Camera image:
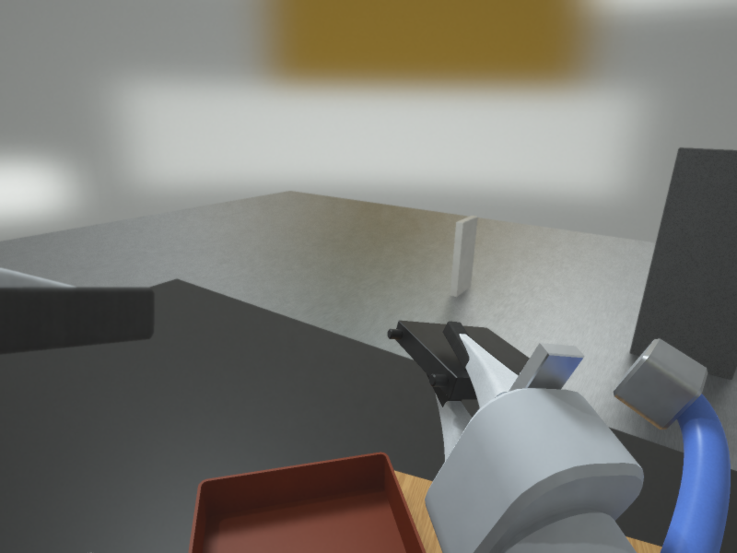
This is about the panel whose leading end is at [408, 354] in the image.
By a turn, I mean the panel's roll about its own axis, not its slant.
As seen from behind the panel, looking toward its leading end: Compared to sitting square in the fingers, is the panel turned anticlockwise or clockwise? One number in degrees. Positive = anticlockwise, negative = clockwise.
-15

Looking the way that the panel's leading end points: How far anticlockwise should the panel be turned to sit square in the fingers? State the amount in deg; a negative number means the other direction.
15

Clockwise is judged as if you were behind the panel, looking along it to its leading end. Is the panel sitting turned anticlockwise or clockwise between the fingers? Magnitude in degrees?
15° clockwise
